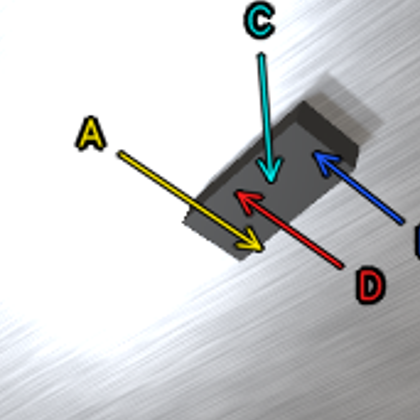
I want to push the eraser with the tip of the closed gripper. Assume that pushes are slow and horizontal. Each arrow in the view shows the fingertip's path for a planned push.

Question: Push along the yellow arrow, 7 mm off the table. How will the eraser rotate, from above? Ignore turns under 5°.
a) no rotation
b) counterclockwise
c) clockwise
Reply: b
